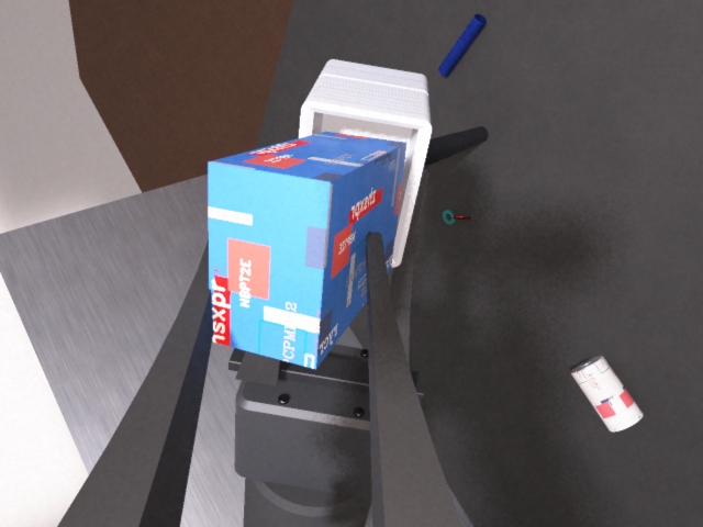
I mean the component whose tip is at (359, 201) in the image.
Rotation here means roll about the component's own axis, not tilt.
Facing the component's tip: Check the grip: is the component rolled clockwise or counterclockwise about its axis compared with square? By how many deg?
counterclockwise, 4°
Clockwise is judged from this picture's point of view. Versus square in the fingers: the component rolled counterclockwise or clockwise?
clockwise
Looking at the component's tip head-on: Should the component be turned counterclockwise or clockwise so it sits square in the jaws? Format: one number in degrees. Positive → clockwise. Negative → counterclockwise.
4
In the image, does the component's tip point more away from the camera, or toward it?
away
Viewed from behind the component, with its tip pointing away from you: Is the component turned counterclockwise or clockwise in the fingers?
clockwise
